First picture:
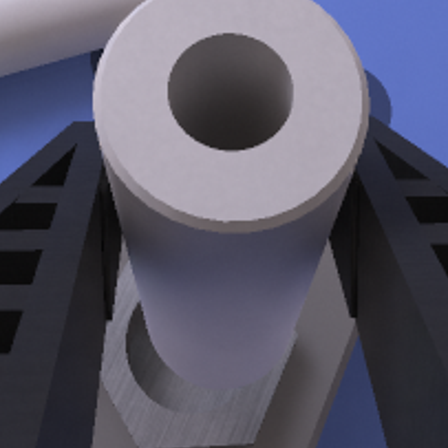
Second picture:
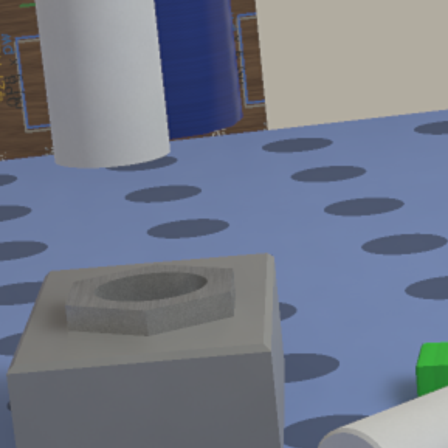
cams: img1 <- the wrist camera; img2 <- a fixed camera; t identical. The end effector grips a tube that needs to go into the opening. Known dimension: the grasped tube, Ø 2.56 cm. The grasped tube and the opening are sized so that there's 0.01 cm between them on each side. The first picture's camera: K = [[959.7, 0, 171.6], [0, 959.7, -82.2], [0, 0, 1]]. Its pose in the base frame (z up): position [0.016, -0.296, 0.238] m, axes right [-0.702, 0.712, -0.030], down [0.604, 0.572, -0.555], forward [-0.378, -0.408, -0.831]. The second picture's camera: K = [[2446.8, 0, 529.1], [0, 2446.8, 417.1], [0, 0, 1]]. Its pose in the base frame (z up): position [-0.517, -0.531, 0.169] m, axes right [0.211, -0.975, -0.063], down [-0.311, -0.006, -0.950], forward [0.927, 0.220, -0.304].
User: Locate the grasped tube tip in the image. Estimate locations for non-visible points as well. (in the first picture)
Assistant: (219, 307)

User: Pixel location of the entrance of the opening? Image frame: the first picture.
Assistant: (190, 341)

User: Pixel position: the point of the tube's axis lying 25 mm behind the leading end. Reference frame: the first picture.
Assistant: (221, 271)

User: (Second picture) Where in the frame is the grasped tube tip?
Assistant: (112, 155)

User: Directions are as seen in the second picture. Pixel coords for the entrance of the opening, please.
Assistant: (150, 286)

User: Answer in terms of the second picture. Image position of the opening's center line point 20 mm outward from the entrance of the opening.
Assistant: (141, 201)

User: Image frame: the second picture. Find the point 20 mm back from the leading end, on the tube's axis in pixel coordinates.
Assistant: (102, 66)

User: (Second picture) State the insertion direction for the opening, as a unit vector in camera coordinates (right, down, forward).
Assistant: [0.06, 0.95, 0.30]

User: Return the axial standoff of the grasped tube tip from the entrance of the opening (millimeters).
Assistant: 31.3

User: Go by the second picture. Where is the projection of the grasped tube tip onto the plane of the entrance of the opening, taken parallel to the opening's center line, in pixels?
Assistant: (128, 290)

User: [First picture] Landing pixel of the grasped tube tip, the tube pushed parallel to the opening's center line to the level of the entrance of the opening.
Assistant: (217, 342)

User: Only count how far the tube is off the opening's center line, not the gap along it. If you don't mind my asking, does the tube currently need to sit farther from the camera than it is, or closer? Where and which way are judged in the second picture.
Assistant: farther
